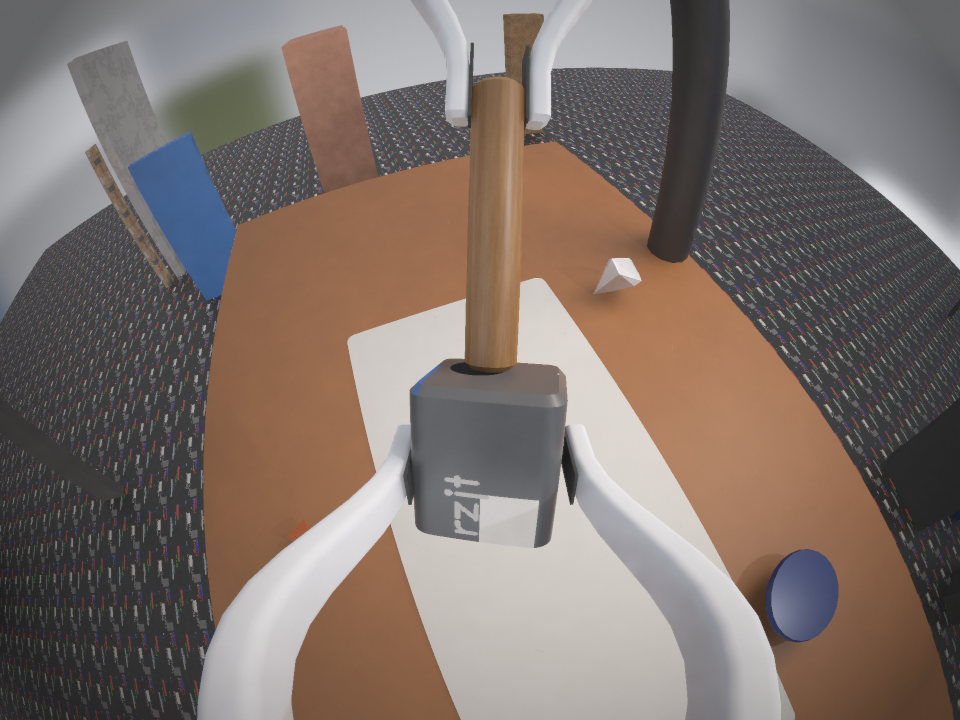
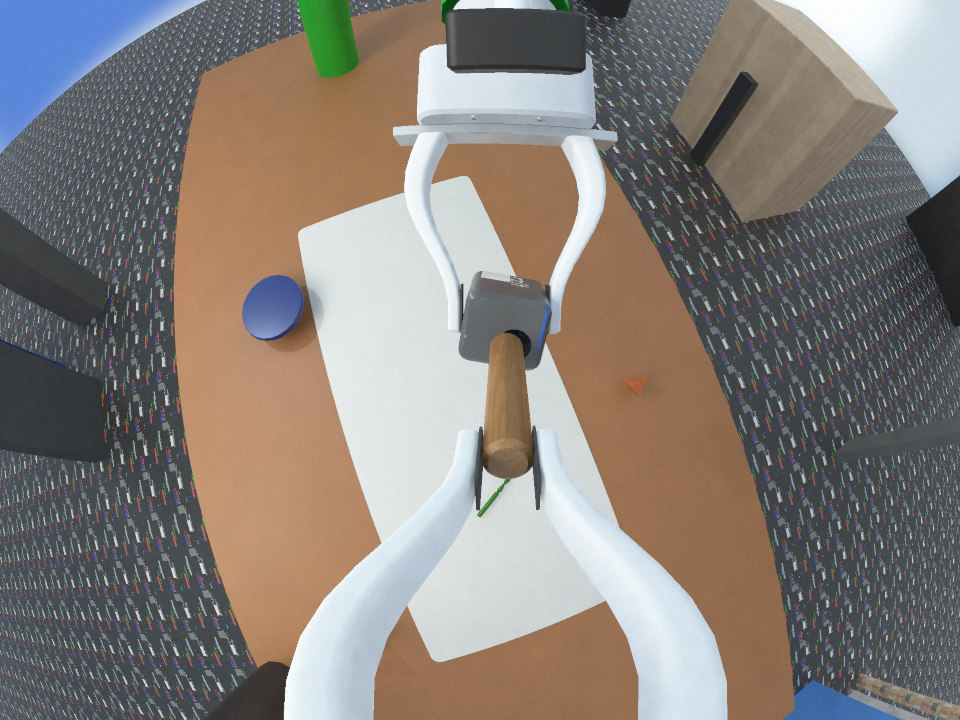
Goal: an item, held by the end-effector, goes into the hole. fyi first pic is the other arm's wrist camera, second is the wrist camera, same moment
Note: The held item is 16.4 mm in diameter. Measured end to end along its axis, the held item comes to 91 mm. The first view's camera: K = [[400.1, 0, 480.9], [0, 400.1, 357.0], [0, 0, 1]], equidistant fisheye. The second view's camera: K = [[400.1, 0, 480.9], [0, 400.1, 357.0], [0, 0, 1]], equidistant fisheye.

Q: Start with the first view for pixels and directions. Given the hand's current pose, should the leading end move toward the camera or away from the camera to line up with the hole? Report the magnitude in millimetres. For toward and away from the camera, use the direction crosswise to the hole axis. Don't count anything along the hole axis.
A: 1 mm toward
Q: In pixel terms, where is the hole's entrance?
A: (478, 368)
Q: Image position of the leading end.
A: (490, 367)
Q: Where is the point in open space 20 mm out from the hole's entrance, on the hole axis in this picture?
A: (479, 304)
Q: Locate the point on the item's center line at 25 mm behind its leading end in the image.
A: (493, 287)
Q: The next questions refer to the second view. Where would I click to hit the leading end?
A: (506, 346)
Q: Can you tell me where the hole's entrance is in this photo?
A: (513, 345)
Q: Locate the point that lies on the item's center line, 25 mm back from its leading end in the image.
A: (506, 368)
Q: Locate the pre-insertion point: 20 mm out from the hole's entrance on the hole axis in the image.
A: (515, 362)
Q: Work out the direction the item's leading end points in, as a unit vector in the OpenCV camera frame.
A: [0.05, -0.42, 0.91]
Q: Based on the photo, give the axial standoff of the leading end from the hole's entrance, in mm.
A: 0
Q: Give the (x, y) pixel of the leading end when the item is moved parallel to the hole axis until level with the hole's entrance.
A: (506, 346)
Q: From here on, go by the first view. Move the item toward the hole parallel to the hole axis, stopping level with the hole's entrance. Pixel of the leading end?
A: (490, 368)
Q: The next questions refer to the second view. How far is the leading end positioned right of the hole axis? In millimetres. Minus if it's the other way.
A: -4
